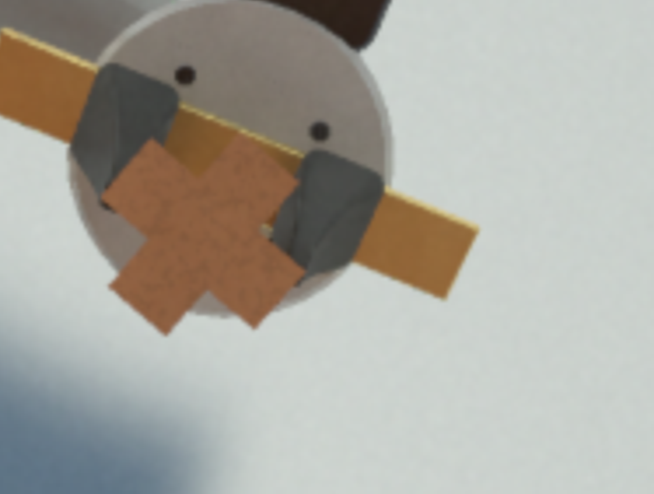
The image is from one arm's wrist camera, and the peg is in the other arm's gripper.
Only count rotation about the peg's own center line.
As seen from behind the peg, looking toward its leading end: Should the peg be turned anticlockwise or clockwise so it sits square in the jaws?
Clockwise
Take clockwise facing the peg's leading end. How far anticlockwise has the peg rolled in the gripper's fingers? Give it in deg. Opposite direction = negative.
-18.3
